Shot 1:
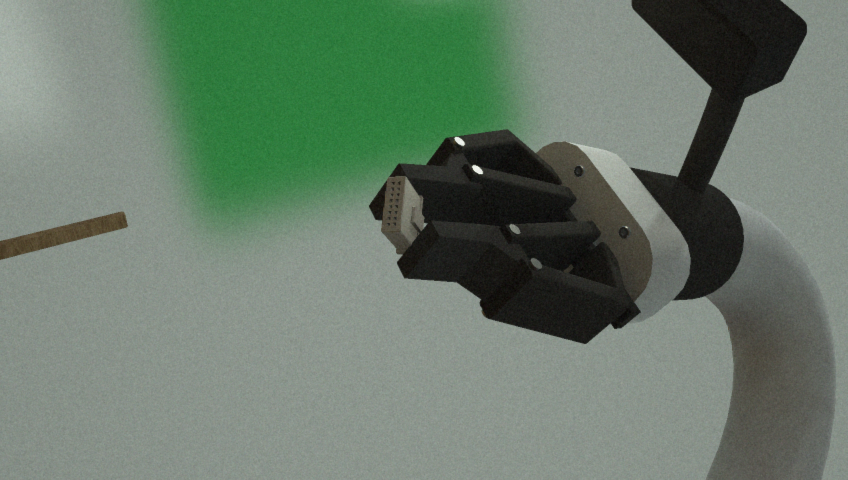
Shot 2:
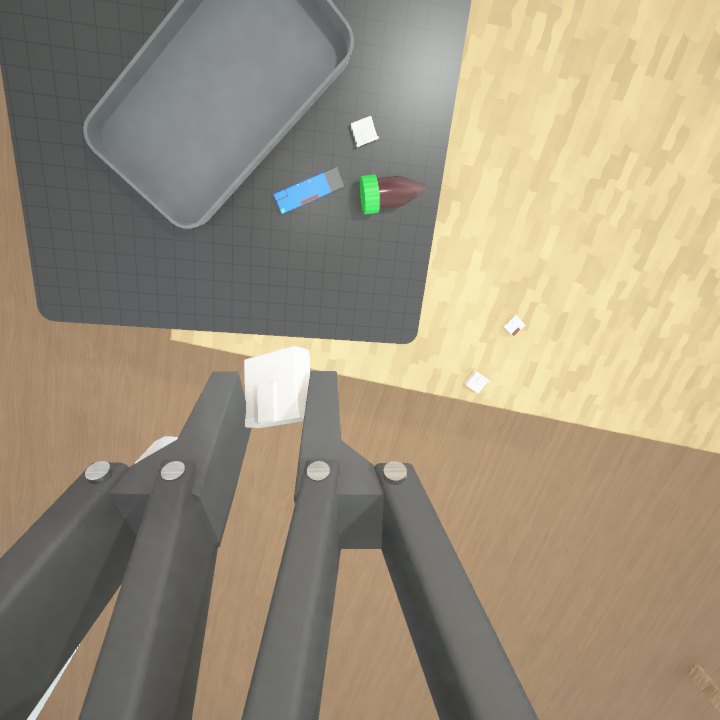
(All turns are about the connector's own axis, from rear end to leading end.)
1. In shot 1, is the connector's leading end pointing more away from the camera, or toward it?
Toward

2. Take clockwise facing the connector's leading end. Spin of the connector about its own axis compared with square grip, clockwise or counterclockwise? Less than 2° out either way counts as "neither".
Clockwise
